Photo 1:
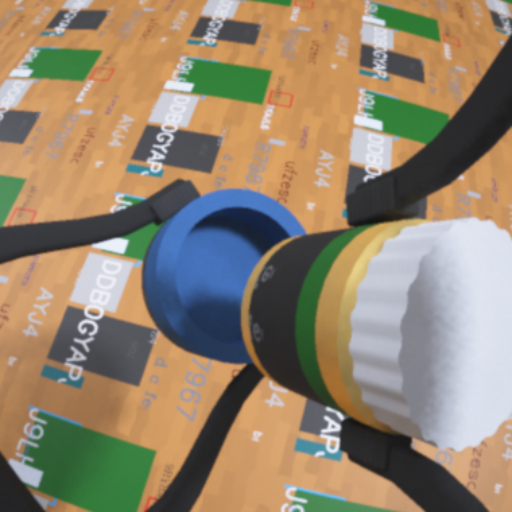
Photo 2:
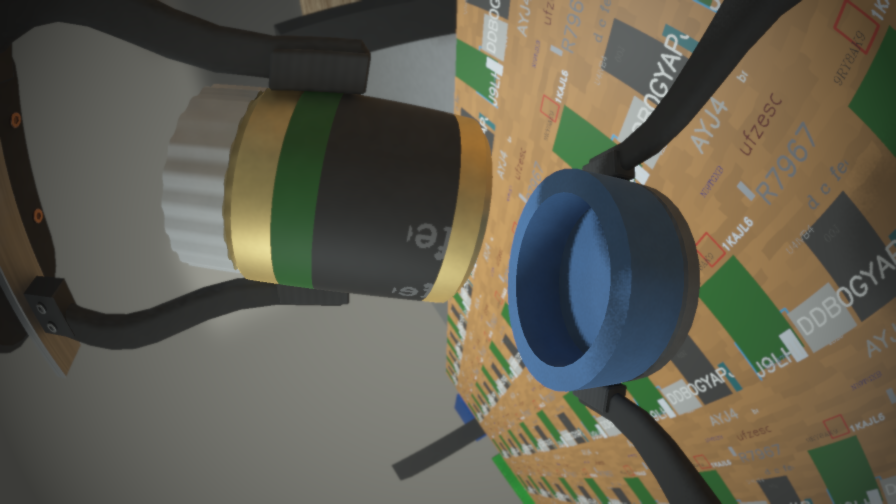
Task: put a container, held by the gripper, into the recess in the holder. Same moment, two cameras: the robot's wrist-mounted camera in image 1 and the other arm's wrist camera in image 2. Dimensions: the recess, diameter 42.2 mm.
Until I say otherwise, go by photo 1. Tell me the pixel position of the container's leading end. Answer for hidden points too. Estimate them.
(308, 313)

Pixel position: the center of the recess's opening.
(243, 275)

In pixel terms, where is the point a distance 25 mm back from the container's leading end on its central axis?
(368, 321)

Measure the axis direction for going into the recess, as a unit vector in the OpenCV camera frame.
[-0.26, 0.02, 0.97]

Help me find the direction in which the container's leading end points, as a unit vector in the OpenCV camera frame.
[-0.27, -0.05, 0.96]

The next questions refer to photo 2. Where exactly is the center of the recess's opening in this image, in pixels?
(553, 279)

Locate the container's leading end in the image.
(458, 211)

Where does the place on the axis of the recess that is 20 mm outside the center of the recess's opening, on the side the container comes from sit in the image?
(476, 276)

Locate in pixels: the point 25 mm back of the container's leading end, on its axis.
(343, 192)

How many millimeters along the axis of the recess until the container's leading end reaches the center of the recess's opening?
24.9 mm

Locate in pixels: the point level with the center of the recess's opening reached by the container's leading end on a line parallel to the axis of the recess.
(555, 222)

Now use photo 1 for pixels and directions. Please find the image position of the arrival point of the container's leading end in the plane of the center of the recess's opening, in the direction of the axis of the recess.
(266, 313)

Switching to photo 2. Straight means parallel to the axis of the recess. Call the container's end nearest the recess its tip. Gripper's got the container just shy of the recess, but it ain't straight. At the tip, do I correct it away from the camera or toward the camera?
Toward

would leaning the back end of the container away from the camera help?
yes

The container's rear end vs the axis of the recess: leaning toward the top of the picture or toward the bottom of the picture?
up

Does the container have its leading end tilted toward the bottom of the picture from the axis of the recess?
yes

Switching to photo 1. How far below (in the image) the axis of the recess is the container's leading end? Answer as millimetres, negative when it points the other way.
12.2
